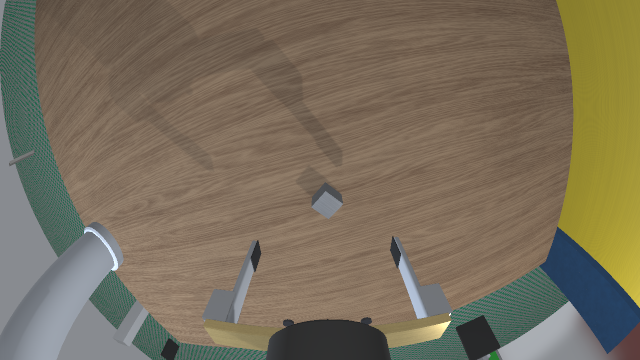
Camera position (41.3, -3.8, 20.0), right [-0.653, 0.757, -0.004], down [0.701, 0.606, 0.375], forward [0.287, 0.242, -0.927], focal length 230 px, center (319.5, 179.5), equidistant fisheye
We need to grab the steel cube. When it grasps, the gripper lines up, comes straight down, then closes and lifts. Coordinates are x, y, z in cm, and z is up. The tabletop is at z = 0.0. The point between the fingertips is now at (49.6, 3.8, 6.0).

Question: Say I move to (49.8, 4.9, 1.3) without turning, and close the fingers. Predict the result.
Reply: The fingers miss it, and close on air.

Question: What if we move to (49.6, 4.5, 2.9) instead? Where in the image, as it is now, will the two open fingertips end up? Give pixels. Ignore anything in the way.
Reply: (273, 230) and (387, 226)

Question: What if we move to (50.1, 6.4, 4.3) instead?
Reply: (285, 253) and (400, 248)

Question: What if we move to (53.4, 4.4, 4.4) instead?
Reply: (248, 262) and (359, 262)

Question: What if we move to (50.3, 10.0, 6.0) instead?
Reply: (314, 287) and (424, 278)
